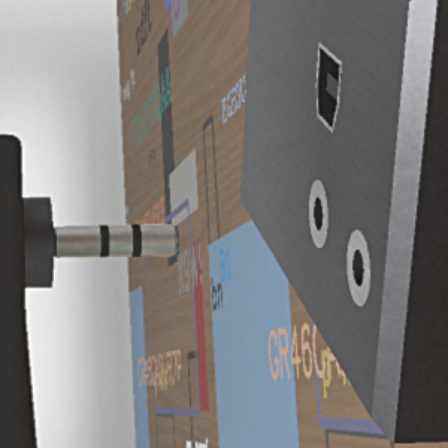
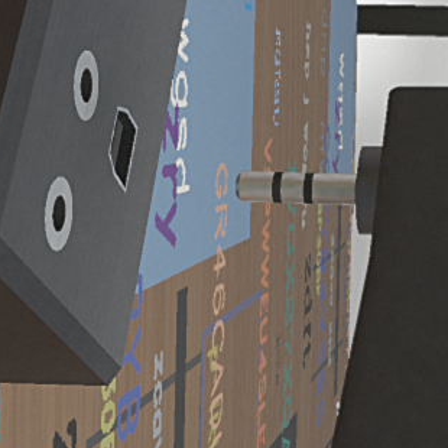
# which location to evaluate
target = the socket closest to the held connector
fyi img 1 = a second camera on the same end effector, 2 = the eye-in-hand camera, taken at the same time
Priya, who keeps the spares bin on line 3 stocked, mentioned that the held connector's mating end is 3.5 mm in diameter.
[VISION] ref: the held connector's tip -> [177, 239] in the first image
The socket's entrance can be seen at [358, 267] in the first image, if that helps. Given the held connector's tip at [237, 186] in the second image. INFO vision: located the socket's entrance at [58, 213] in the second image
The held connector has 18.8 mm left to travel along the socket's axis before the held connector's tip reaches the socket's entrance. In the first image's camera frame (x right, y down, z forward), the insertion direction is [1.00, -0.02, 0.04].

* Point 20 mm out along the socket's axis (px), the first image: [173, 272]
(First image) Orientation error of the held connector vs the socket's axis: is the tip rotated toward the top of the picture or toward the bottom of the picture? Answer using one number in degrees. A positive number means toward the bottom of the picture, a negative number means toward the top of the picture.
0
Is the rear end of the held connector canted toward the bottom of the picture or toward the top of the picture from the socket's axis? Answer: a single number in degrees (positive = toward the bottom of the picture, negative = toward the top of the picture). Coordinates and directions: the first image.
0
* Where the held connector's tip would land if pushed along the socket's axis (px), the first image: [347, 235]
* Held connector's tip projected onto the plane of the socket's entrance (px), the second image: [72, 181]
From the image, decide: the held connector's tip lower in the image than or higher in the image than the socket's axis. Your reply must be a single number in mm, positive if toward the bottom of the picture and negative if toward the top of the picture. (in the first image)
-4
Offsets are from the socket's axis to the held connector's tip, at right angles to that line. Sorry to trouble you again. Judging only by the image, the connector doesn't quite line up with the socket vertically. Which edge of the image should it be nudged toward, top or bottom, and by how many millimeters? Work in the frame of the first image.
Bottom, 4 mm
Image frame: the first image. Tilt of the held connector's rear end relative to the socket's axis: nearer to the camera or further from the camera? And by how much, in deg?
0°
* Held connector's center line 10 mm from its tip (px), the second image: [326, 188]
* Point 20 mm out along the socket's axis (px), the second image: [239, 218]
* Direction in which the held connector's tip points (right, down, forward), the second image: [-1.00, -0.03, 0.01]
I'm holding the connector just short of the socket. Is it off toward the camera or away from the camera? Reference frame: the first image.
It's off away from the camera.
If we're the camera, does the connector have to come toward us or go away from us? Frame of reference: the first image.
toward us
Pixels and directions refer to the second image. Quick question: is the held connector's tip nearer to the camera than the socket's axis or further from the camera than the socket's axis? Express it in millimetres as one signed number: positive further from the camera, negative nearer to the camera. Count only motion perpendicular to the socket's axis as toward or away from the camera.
4
